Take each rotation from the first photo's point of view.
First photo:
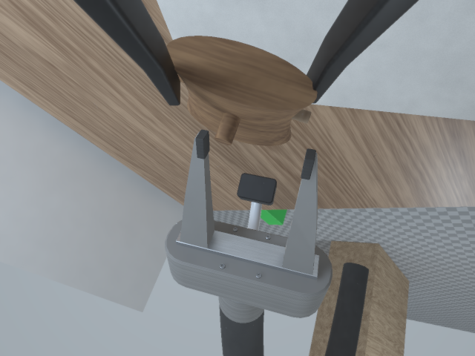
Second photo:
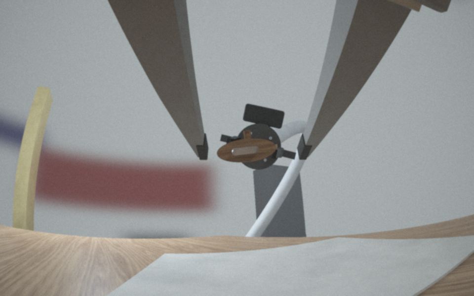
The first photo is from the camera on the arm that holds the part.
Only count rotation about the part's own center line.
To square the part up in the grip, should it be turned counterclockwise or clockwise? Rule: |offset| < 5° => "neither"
Counterclockwise
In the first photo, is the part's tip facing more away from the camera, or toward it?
Away
